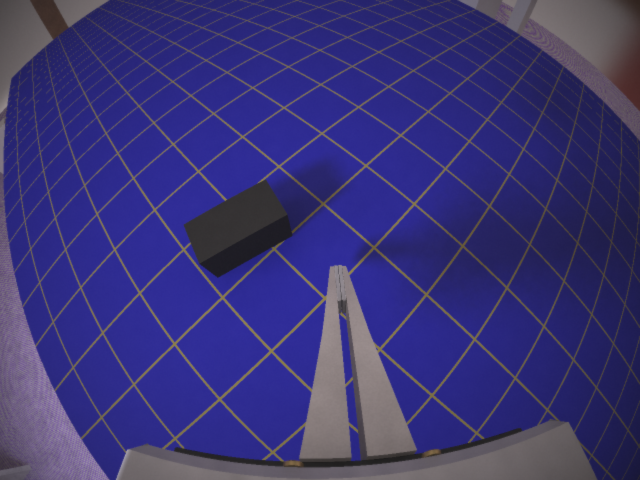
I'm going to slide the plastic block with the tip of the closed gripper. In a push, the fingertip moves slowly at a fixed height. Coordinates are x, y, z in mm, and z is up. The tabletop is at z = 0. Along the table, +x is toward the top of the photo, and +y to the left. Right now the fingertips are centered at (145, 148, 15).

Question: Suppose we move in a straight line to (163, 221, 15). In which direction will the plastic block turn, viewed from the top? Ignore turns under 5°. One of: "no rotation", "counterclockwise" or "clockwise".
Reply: clockwise

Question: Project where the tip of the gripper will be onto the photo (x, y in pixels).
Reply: (218, 241)

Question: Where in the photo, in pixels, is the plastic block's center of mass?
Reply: (239, 230)

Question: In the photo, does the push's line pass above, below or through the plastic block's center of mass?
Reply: Below it

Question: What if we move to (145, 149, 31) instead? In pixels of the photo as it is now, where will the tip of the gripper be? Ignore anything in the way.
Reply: (336, 263)
